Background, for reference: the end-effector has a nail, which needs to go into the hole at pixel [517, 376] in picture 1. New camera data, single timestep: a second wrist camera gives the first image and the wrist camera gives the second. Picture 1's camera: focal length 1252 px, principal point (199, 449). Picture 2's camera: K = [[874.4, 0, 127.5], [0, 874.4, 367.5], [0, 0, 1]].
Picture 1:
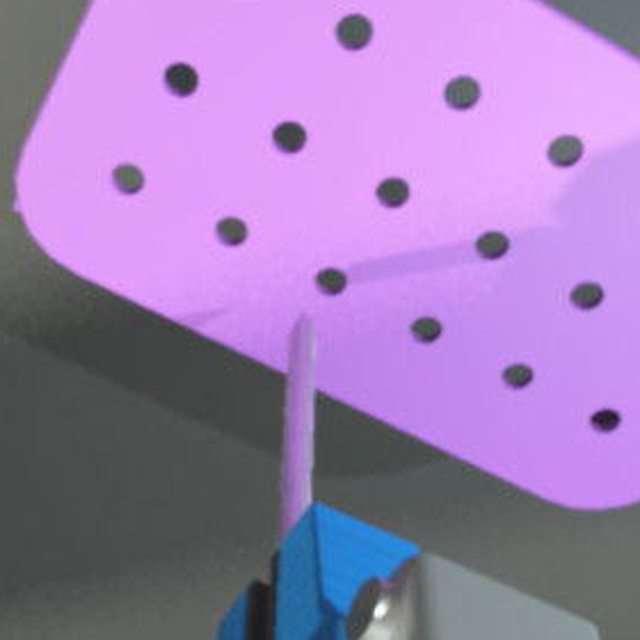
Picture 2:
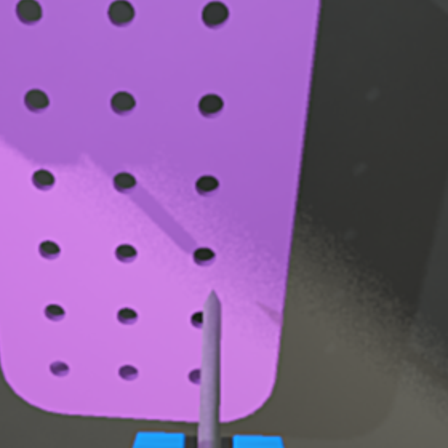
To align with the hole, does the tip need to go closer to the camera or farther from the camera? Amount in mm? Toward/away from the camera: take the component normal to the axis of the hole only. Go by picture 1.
17.0 mm farther
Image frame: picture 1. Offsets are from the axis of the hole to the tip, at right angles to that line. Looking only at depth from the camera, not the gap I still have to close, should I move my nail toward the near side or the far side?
Toward the far side.
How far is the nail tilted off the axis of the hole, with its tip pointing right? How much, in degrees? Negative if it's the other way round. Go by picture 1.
0.6
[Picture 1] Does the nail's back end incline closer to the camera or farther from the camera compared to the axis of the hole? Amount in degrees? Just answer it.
0.8 degrees farther
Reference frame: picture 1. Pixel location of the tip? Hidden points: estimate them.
(303, 312)
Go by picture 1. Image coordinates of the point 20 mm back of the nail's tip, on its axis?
(298, 416)
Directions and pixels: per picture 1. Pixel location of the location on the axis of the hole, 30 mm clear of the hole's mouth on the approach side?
(549, 536)
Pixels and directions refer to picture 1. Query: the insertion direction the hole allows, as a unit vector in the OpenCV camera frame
[0.08, -0.62, 0.78]
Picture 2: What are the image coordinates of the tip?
(212, 290)
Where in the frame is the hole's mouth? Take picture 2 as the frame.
(211, 106)
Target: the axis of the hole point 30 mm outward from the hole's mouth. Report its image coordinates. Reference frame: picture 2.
(203, 200)
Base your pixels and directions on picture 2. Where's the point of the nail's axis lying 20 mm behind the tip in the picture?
(211, 363)
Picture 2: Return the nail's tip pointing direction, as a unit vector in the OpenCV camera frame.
[0.09, -0.64, 0.77]
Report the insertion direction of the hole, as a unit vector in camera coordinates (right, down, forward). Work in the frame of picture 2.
[0.11, -0.63, 0.77]
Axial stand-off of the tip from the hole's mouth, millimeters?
6.4 mm
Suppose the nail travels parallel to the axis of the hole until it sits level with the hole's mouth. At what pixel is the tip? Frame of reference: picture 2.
(214, 269)
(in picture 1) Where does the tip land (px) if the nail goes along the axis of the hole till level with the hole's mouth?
(304, 284)
